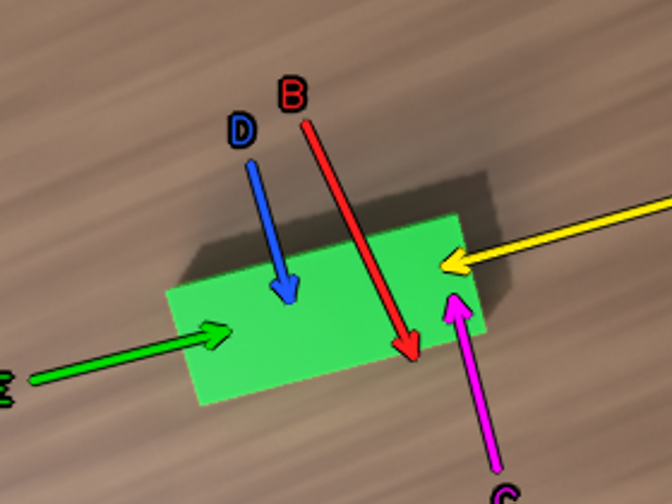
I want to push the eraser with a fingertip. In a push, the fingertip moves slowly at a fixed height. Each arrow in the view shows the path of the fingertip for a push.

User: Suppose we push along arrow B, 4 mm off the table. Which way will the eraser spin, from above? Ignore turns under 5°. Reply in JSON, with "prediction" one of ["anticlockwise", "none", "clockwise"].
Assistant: {"prediction": "clockwise"}
